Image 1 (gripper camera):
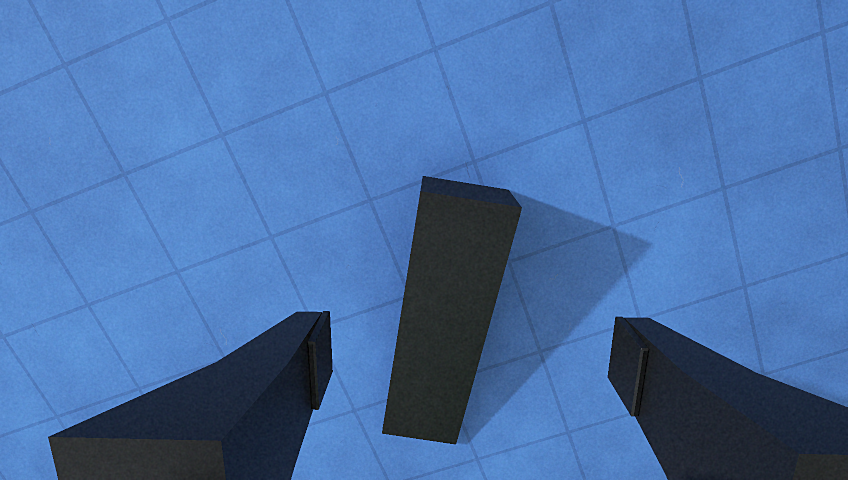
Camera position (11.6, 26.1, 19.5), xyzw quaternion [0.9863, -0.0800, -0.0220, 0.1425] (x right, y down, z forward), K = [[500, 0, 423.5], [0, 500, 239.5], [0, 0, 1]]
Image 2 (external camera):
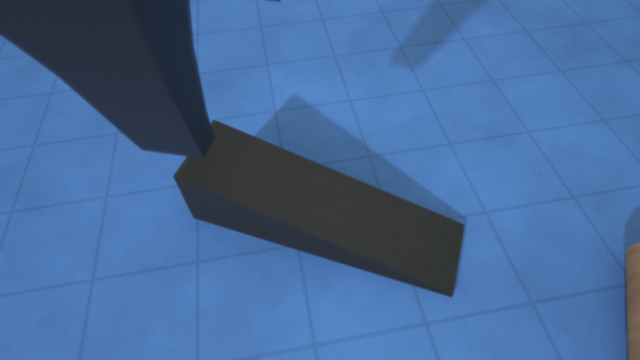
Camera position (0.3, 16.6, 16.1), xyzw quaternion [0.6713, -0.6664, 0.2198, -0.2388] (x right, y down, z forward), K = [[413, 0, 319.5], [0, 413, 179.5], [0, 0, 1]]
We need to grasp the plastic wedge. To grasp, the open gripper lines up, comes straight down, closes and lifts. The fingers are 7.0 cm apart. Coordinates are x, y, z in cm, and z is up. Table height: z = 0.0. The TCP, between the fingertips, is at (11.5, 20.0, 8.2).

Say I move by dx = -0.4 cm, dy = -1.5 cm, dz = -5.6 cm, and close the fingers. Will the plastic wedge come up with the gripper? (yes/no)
no

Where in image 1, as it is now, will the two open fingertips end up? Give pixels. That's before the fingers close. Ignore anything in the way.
(360, 306) and (551, 310)

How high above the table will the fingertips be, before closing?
2.6 cm

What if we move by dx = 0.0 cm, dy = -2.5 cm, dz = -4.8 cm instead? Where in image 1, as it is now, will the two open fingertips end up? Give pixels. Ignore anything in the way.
(373, 340) and (569, 343)

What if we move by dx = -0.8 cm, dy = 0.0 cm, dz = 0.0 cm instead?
(299, 346) and (576, 351)
